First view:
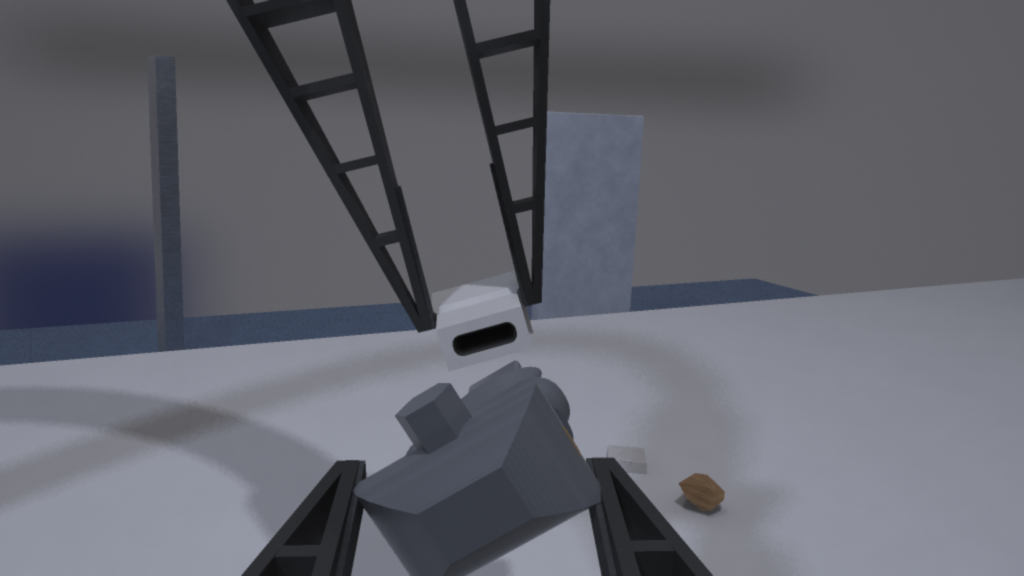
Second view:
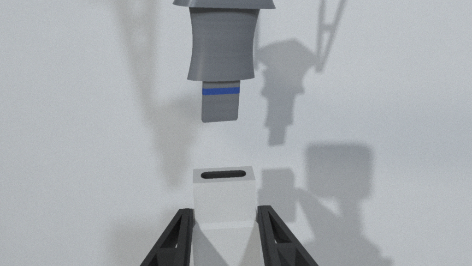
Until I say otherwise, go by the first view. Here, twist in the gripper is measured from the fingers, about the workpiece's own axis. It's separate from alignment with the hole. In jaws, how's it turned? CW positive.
-32°

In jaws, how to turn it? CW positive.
+32°

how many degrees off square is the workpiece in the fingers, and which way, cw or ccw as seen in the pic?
32° ccw

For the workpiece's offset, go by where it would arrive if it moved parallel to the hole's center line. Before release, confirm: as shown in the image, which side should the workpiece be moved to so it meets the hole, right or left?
Left

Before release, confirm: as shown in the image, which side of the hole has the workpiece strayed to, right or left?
Right

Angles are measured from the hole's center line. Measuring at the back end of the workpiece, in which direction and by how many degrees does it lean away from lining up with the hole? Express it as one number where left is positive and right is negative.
+5°

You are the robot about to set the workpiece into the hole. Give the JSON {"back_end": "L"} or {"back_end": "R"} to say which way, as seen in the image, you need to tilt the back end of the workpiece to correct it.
{"back_end": "R"}

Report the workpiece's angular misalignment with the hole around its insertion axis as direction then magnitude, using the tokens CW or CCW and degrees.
CCW 16

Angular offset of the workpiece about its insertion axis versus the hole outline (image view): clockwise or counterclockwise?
counterclockwise

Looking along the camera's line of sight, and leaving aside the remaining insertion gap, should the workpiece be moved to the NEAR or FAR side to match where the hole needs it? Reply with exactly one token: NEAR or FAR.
NEAR

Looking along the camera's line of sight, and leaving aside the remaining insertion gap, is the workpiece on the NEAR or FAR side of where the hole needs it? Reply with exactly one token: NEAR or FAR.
FAR
